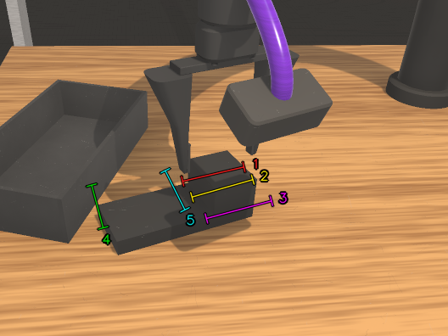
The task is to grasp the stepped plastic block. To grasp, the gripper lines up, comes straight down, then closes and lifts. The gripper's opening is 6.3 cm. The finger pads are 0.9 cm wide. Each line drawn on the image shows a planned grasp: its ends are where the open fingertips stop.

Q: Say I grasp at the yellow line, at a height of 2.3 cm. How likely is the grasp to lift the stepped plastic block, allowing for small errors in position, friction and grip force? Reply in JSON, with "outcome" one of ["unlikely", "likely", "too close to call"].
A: {"outcome": "likely"}
